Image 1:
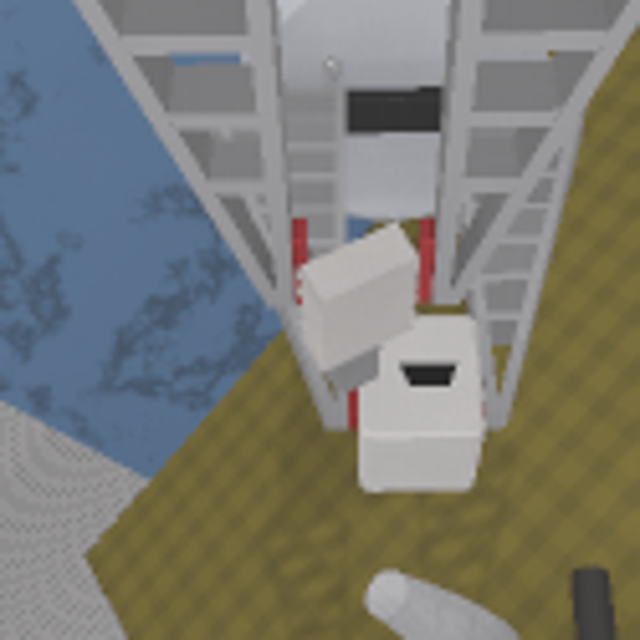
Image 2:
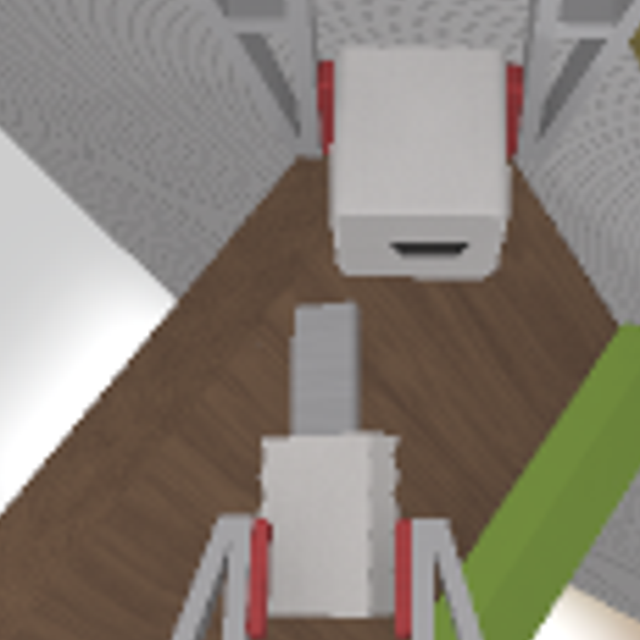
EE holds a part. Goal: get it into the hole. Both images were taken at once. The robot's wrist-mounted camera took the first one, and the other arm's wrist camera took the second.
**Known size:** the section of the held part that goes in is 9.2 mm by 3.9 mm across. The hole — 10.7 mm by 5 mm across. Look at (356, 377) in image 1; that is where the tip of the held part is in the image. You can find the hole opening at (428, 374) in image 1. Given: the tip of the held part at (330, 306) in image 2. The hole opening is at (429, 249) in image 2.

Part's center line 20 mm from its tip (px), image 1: (357, 325)
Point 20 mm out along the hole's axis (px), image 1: (435, 313)
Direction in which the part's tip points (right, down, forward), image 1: [-0.02, 0.40, 0.92]
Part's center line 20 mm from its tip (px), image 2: (329, 455)
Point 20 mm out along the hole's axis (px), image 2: (429, 395)
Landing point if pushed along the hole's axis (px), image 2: (332, 259)
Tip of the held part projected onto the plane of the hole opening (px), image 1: (356, 397)
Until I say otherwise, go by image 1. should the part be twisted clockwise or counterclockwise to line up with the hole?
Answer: clockwise
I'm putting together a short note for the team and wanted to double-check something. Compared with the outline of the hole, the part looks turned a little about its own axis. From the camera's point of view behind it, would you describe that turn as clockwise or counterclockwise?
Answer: Counterclockwise
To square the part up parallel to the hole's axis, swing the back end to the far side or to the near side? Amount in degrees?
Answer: Far side, 6.3°
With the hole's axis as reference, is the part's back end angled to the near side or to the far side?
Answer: Near side
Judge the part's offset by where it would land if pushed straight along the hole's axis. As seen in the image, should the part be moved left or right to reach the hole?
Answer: Right
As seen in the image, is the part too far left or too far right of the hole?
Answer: Too far left
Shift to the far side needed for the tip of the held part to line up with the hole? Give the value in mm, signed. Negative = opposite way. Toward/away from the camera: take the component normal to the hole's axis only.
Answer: 5.5
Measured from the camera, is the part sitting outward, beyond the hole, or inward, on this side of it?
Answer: Inward
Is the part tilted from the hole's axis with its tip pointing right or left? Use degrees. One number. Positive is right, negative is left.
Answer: -1.4
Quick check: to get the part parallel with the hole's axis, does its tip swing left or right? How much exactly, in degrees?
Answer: Right, 1.4°
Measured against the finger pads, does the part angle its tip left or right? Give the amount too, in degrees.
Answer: Left, 0.9°
